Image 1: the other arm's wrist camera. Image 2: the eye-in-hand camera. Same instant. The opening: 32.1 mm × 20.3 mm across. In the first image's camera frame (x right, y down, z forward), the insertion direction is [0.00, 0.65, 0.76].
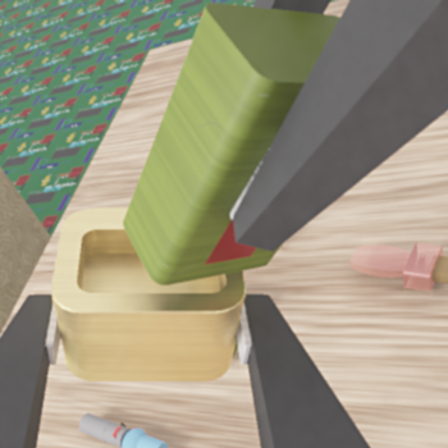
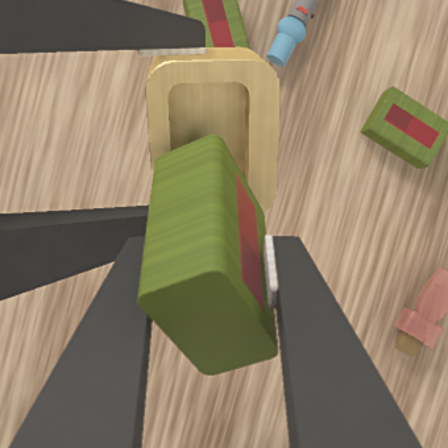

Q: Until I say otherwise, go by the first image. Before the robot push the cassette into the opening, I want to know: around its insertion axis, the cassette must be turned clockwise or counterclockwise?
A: Clockwise

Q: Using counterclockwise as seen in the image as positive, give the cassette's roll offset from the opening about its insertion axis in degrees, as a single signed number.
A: 26

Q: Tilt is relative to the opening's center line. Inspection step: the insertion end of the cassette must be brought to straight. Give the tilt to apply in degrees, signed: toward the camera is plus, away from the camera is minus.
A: 3°

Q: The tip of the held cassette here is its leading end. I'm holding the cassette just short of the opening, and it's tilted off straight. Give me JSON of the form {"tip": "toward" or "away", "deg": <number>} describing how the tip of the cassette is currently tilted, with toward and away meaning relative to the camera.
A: {"tip": "away", "deg": 3}

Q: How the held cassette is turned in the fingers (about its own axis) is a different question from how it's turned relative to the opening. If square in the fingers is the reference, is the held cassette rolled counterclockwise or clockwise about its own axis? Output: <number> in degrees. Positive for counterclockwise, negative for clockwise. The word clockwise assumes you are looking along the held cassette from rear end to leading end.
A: 26

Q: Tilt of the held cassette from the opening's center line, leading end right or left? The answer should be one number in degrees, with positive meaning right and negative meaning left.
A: -18

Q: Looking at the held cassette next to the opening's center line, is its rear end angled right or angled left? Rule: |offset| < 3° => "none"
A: Right

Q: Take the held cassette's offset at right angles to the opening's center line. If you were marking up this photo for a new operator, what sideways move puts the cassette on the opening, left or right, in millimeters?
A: Left, 10.0 mm

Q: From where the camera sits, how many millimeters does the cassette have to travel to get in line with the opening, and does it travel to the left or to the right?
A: 10.0 mm, to the left
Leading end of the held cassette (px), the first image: (197, 242)
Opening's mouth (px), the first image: (151, 259)
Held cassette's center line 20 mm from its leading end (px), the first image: (237, 171)
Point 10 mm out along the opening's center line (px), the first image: (151, 224)
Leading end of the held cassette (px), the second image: (211, 191)
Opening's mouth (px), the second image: (210, 147)
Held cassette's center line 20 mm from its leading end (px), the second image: (212, 243)
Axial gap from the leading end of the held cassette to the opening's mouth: 5.3 mm
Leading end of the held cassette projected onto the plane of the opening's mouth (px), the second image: (210, 184)
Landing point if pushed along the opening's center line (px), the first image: (196, 259)
